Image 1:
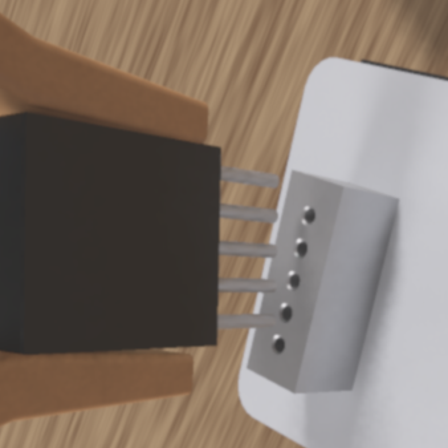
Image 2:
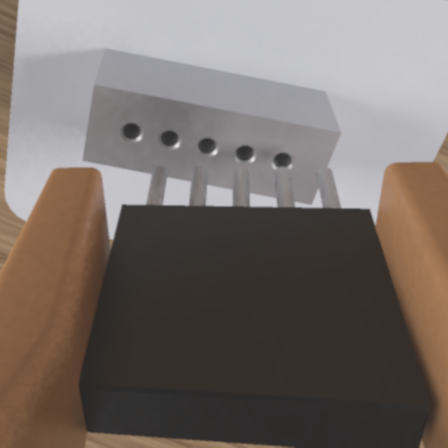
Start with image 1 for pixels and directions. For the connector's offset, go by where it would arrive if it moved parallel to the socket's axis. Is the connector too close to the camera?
Yes.
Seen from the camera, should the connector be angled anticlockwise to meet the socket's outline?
No
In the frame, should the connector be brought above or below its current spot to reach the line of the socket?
Below
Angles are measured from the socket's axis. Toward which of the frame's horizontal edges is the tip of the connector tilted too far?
Toward the top edge
